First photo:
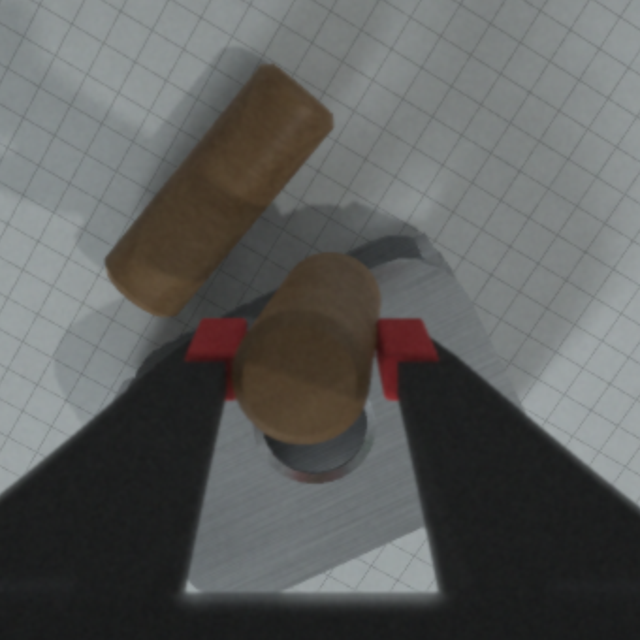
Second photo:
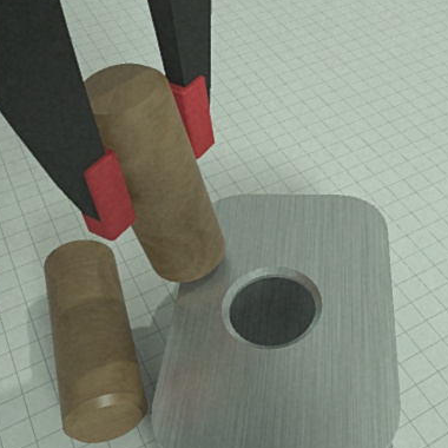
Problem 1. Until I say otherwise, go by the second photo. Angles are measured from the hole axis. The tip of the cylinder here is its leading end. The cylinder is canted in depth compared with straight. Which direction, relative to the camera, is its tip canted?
Away from the camera
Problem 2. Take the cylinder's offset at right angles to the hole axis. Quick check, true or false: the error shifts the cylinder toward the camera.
False
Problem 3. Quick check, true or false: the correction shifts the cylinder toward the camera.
True
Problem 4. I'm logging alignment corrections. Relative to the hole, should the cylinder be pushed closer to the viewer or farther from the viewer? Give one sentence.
It should be pushed closer to the viewer.
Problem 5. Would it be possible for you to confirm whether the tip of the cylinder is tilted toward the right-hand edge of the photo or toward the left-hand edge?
It is tilted toward the right-hand edge.
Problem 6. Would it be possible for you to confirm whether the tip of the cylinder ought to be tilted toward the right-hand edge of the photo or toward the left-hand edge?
It ought to be tilted toward the left-hand edge.
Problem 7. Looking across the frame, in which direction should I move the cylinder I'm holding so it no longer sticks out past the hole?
To the right.
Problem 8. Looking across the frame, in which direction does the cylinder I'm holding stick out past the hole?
To the left.
